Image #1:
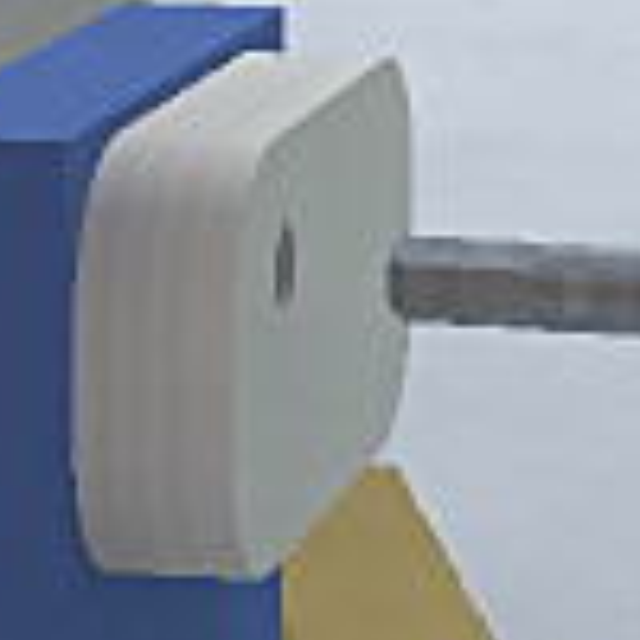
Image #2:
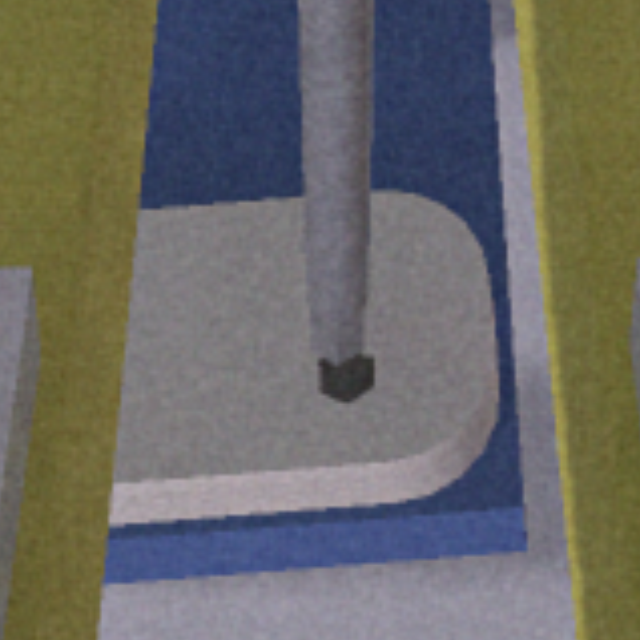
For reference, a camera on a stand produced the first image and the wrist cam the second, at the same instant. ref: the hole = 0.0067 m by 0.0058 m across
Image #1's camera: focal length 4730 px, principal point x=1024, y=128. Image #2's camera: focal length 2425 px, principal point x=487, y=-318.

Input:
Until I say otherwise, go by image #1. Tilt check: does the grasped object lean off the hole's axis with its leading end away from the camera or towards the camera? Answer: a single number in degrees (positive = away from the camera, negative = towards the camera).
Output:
6
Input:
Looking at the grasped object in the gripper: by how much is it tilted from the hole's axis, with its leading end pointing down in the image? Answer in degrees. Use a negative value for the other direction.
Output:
-1
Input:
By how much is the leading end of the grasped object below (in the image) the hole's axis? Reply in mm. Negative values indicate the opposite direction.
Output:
0.3
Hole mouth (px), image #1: x=285, y=269
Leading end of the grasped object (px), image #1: x=397, y=278
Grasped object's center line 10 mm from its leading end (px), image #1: x=540, y=286
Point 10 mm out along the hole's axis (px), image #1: x=431, y=275
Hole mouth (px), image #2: x=346, y=373
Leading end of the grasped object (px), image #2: x=337, y=338
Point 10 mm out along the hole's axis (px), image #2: x=335, y=330
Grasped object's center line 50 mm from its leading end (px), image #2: x=336, y=79
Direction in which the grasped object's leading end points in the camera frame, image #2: [-0.05, 0.64, 0.77]
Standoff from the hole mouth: 7.6 mm
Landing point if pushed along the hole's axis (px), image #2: x=345, y=370
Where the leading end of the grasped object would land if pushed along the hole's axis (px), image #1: x=285, y=273
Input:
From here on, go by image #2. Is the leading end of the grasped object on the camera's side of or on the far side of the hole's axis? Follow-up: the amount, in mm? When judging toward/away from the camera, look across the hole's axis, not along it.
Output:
Far side, 0.3 mm
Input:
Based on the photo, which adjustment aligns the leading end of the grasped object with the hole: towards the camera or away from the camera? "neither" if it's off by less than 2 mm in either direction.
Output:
neither
